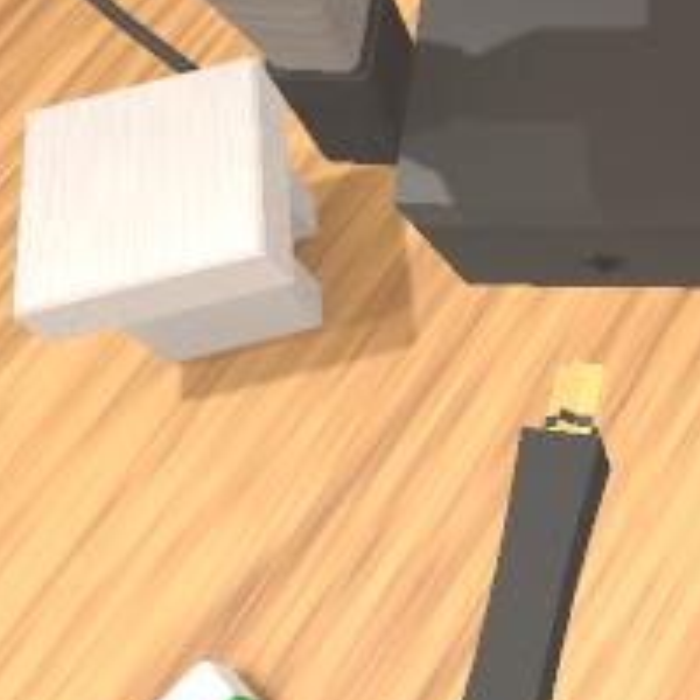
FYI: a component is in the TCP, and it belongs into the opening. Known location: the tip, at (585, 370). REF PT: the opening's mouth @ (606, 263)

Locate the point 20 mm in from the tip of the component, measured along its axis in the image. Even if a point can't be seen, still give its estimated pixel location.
(542, 552)
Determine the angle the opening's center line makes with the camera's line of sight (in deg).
70
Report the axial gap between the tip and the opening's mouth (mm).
10
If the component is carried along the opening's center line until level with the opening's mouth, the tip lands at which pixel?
(593, 276)
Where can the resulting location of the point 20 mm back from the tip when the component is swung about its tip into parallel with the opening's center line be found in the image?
(569, 564)
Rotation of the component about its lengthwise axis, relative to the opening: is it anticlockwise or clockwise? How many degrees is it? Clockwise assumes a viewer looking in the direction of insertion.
Can't tell exactly from this view: probably between 27° clockwise and 4° anticlockwise. I'd look again from closer, or from another side.
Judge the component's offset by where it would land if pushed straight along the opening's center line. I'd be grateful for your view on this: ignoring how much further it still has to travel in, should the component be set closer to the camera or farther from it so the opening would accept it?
closer
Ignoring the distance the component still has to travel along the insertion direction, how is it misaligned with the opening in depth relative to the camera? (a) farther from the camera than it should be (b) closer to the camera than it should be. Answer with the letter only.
a
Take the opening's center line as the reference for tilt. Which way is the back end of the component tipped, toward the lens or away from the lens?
Toward the lens
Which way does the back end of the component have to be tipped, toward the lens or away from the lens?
Away from the lens
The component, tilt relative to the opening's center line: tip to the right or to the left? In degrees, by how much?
7° right
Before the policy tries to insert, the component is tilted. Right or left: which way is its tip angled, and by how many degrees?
Right, 7 degrees
